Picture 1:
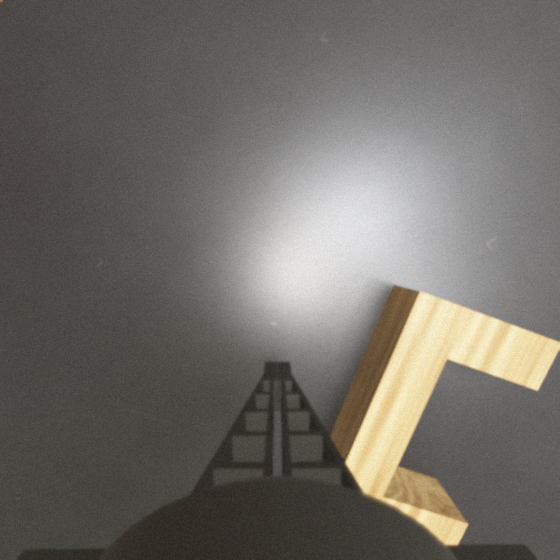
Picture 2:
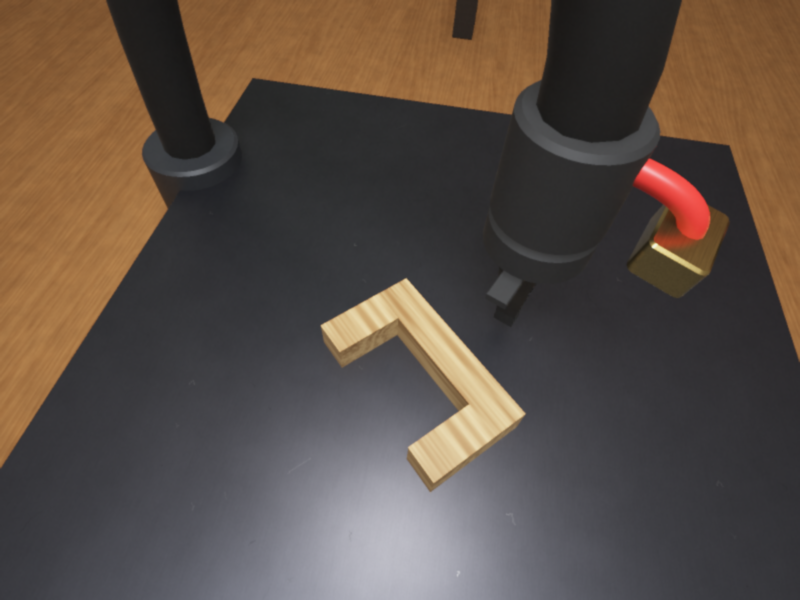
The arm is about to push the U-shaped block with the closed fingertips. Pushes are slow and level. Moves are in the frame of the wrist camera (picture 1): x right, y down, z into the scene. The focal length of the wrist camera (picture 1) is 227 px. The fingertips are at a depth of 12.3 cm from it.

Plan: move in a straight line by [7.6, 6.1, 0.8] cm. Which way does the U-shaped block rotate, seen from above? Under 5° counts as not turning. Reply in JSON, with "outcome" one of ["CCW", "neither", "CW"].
{"outcome": "CCW"}

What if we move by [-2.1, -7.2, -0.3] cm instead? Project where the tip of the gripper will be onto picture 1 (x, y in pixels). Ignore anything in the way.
[238, 240]
